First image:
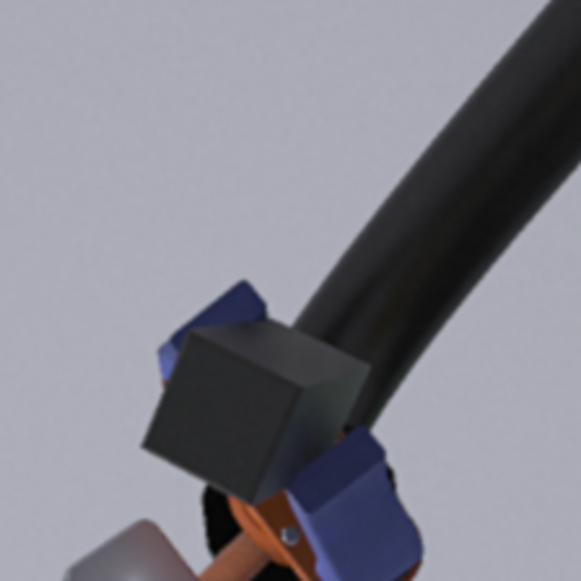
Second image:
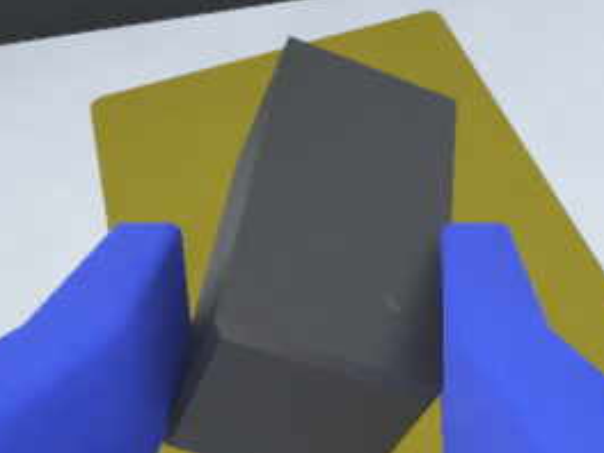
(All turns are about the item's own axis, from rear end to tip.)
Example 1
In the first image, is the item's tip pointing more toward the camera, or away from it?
toward
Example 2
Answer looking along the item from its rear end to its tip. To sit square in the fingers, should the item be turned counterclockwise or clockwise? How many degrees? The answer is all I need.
counterclockwise, 24°
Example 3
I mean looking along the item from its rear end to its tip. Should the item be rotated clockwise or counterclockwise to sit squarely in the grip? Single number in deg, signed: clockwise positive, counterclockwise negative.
-24
